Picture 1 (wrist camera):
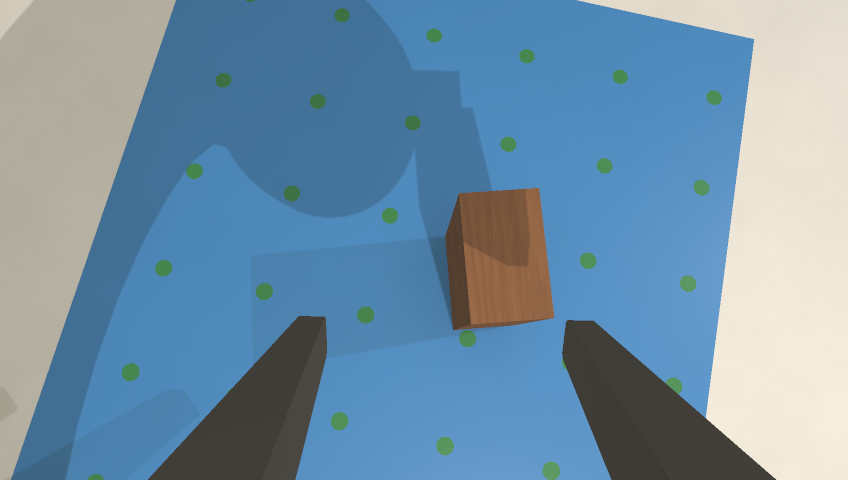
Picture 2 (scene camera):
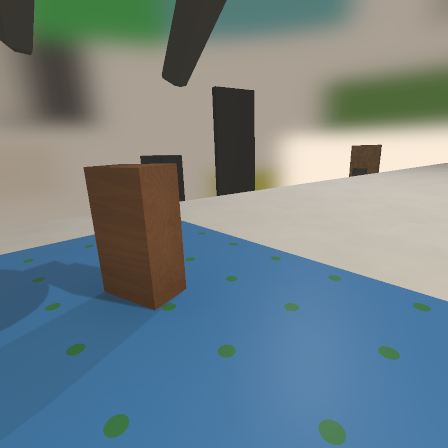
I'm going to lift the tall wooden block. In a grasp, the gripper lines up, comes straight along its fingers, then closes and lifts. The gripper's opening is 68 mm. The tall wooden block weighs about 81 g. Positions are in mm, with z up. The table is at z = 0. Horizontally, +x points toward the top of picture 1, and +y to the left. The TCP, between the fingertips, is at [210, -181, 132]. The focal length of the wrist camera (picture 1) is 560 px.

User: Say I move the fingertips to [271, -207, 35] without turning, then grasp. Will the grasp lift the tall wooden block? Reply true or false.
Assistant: true

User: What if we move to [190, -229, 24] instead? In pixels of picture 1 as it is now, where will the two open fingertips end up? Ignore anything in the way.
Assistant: [461, 381] and [604, 382]

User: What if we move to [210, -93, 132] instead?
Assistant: [12, 333] and [255, 337]

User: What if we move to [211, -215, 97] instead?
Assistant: [438, 333] and [632, 336]

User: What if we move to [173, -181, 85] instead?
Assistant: [342, 443] and [533, 445]
